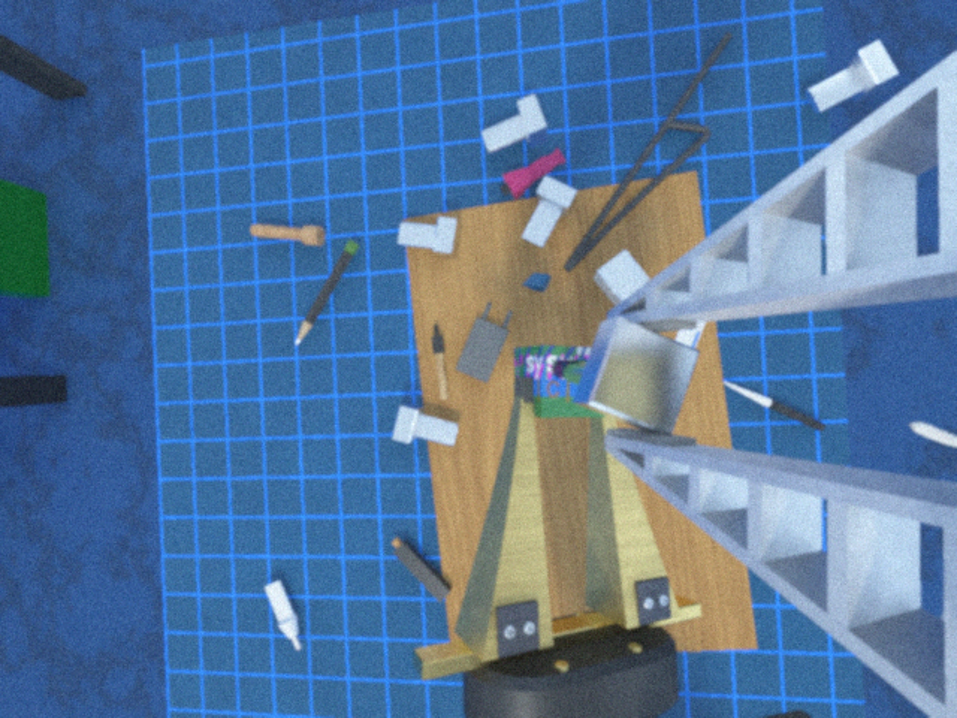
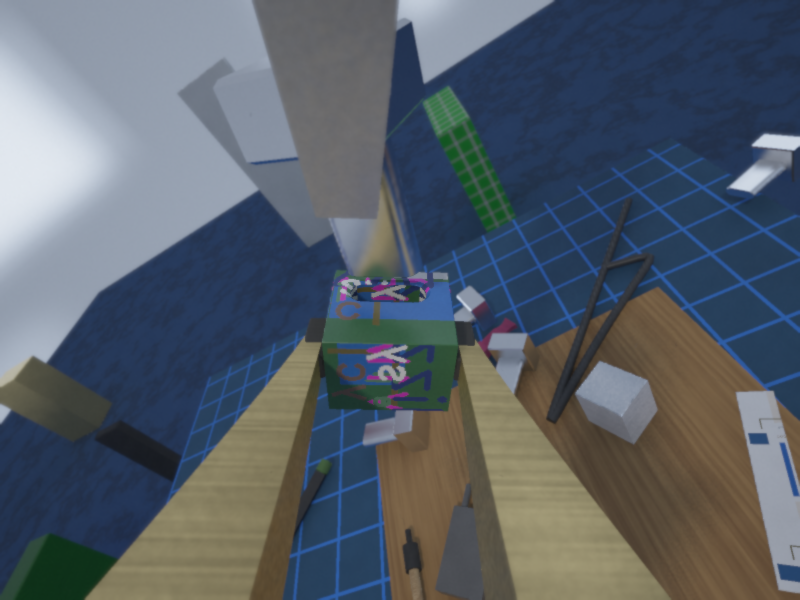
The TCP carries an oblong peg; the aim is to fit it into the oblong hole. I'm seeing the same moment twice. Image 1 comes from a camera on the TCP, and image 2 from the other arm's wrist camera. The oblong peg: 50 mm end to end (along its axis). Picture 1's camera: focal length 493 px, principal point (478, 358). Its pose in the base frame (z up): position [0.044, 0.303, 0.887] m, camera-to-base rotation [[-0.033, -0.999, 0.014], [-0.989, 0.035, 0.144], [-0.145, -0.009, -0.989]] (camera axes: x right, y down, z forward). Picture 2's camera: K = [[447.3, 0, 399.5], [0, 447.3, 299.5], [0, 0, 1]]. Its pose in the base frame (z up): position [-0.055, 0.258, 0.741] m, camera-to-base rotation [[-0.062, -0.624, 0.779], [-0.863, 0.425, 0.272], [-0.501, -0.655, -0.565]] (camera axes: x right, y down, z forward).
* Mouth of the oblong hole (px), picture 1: (574, 368)
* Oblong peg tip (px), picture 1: (586, 379)
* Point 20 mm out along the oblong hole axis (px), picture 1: (604, 368)
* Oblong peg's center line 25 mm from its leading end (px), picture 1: (612, 378)
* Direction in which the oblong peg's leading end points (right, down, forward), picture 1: [-0.14, 0.06, 0.99]
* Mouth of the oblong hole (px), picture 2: (388, 290)
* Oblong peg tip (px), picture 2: (384, 269)
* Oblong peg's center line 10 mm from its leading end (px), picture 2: (374, 234)
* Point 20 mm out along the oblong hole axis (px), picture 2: (389, 225)
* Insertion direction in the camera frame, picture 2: [-0.03, 0.78, 0.62]
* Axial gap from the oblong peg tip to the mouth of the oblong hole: 10.1 mm
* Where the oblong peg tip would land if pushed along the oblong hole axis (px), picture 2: (384, 300)
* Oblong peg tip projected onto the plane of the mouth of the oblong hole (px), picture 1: (572, 378)
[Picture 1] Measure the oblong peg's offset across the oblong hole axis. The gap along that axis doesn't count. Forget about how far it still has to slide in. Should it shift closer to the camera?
No
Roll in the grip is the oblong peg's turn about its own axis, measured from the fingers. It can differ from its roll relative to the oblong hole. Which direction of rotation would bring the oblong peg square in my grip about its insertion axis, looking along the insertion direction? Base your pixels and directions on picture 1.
Counterclockwise
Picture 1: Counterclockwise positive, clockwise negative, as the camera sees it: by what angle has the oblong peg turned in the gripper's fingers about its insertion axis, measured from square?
-20.0°
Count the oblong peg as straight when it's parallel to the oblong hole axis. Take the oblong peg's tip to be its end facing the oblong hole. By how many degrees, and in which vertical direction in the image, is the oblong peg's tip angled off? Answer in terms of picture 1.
1.6° down
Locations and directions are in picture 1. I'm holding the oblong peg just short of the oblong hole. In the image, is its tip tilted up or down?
Down
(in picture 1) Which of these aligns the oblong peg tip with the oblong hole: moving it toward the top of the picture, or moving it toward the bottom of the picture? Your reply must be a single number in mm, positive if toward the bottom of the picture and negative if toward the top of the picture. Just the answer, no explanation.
-4.4
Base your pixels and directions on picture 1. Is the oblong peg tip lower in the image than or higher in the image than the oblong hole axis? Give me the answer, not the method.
Lower
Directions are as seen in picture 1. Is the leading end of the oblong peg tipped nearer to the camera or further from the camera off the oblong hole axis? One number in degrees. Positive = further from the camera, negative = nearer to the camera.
15.3
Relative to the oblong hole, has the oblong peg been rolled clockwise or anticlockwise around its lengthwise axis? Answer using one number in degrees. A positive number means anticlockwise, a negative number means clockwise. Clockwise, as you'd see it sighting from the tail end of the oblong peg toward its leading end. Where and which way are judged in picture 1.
-20.2
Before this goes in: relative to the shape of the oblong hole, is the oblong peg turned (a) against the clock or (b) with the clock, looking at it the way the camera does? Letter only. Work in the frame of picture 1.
b
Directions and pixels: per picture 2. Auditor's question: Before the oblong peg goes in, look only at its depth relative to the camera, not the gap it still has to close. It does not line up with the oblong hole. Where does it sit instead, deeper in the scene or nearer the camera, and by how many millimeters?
Nearer the camera, 4.4 mm
